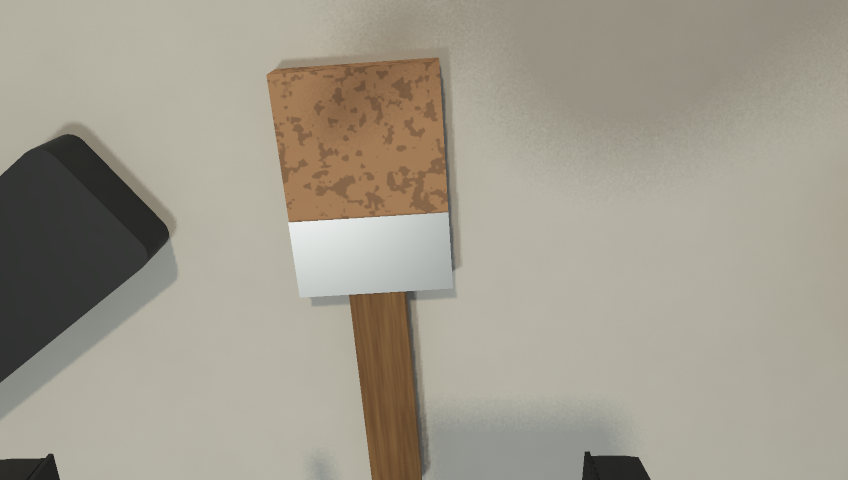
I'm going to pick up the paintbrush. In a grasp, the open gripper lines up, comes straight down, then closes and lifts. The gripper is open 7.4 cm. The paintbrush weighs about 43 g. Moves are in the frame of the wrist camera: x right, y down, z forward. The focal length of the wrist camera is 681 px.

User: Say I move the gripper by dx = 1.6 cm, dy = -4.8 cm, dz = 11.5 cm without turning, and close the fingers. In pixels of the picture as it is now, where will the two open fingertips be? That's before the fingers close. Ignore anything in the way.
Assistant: [308, 195] and [546, 193]

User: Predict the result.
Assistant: A finger hits the paintbrush on the way in.

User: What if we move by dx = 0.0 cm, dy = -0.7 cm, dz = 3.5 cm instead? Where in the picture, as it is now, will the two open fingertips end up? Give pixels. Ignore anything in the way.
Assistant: [158, 379] and [541, 376]

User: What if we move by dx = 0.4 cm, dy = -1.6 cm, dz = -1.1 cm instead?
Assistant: [42, 379] and [630, 376]
